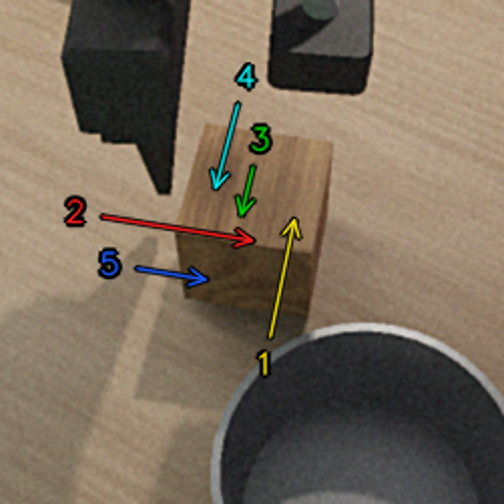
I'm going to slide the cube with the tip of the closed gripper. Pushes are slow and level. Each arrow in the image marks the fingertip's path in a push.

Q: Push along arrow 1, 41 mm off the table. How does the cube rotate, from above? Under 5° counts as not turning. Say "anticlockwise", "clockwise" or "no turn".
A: anticlockwise
